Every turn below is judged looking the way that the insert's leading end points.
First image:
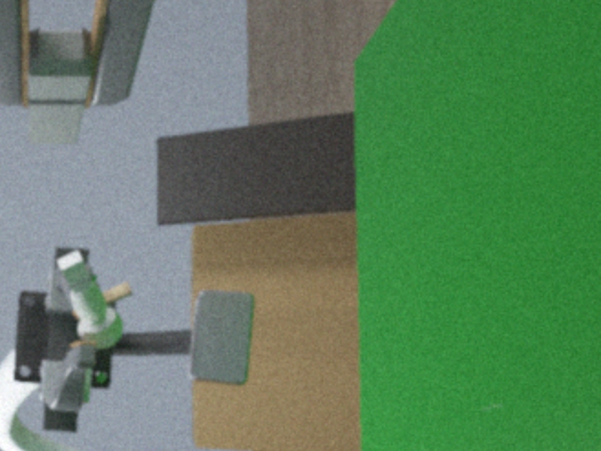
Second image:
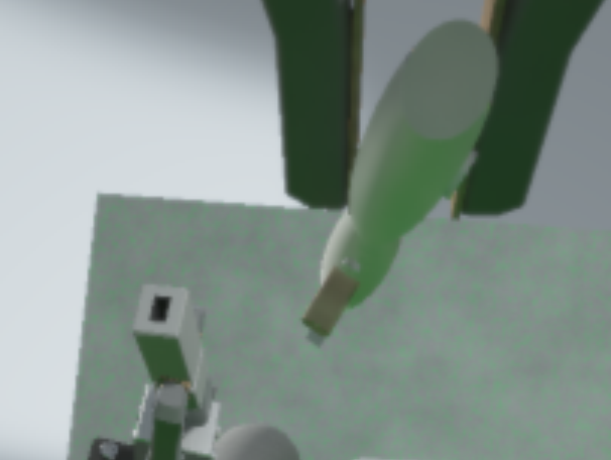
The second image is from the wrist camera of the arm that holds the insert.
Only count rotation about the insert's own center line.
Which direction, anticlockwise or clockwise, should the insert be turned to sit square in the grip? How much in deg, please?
28° anticlockwise

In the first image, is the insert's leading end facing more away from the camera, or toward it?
toward
